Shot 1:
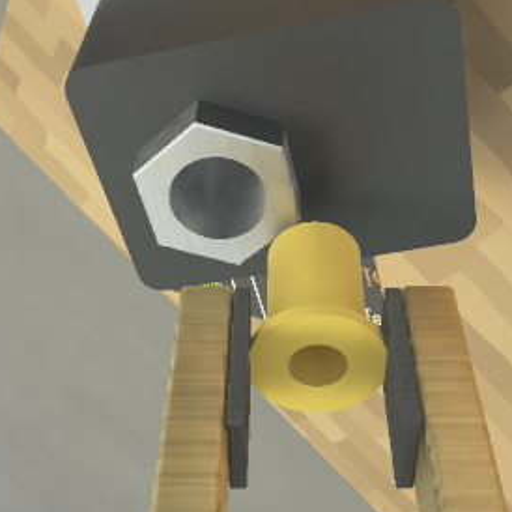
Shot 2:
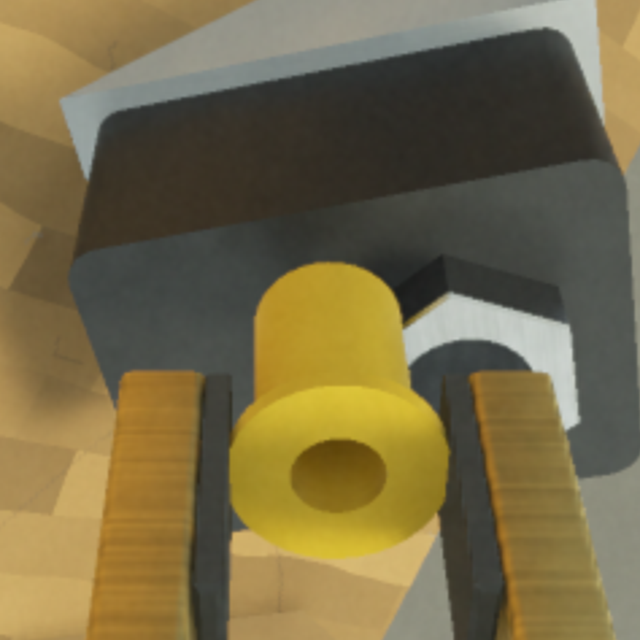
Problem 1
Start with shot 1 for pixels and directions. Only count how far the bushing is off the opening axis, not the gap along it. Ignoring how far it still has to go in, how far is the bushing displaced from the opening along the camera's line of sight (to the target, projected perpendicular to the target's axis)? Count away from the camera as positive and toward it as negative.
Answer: +9.9 mm

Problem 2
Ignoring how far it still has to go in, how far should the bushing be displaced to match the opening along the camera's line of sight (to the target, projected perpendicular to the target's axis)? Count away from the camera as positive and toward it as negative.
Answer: -9.9 mm

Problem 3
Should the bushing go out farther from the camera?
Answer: No

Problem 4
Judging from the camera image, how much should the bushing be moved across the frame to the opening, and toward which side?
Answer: 15.2 mm toward the left

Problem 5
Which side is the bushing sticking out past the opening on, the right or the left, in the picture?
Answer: right

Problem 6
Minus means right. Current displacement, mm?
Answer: -15.2 mm

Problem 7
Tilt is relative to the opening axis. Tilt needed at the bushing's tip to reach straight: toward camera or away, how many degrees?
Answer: Away, 2°
